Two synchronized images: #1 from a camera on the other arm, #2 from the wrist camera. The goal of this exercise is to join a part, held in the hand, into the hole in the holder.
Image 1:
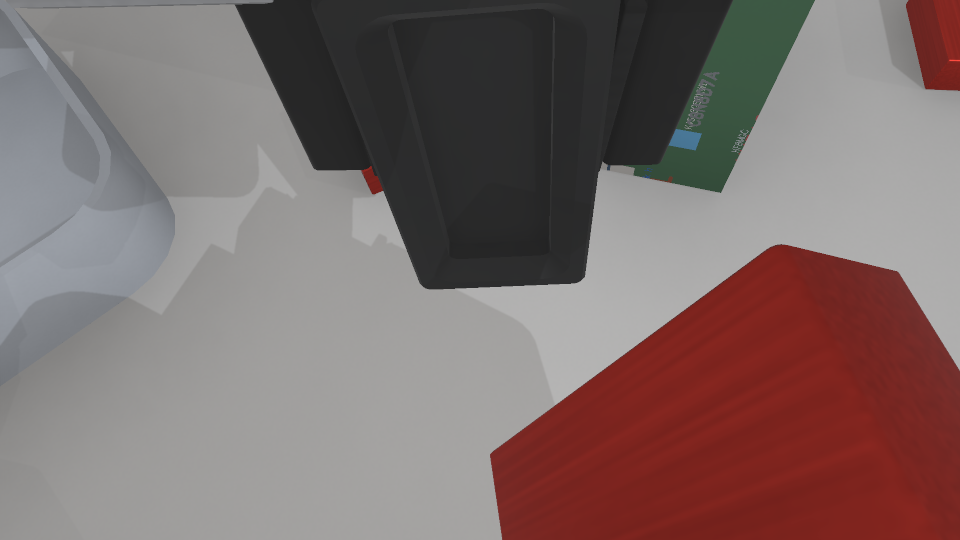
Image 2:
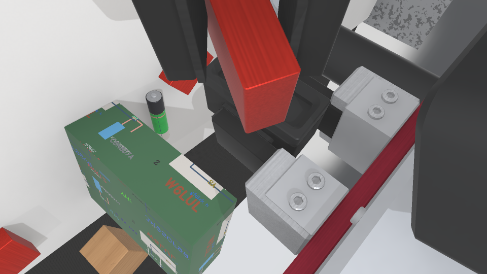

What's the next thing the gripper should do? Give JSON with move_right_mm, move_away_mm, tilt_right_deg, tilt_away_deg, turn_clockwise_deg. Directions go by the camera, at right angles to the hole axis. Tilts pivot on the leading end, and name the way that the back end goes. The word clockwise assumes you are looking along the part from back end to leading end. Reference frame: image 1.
{"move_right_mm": -11.7, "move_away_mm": -0.1, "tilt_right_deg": -8, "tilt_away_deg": 4, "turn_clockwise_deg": -32}

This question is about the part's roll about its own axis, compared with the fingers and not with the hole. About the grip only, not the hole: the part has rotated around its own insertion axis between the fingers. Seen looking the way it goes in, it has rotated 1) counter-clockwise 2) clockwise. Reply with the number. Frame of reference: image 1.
1

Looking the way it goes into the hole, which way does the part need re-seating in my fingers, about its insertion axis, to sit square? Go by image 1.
Clockwise

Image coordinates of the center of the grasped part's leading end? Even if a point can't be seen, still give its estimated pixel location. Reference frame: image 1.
[651, 381]

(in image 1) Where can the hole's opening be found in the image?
[488, 185]

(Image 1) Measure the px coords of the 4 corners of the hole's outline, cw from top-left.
[382, 41], [557, 28], [551, 270], [449, 274]

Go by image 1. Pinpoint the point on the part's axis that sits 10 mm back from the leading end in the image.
[696, 528]

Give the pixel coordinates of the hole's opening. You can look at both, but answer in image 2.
[264, 85]

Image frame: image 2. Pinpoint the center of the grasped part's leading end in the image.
[244, 73]

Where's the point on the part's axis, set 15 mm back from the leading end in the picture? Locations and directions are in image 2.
[243, 40]

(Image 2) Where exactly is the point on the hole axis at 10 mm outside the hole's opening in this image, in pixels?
[266, 66]

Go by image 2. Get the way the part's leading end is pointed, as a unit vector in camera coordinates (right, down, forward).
[0.02, 0.29, 0.96]

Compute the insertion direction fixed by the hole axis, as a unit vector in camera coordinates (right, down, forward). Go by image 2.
[-0.01, 0.44, 0.90]

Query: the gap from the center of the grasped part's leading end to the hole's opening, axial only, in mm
18.7

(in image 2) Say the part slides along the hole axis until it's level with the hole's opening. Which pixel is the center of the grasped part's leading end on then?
[243, 109]

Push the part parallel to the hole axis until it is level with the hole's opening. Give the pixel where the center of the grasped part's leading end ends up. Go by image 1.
[621, 173]

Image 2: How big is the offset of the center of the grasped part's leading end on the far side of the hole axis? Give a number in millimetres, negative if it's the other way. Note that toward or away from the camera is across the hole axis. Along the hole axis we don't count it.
-10.0

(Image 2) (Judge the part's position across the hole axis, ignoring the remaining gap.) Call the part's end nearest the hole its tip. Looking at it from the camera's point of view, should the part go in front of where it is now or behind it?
behind

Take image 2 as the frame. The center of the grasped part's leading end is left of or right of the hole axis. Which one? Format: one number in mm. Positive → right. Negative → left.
-6.1
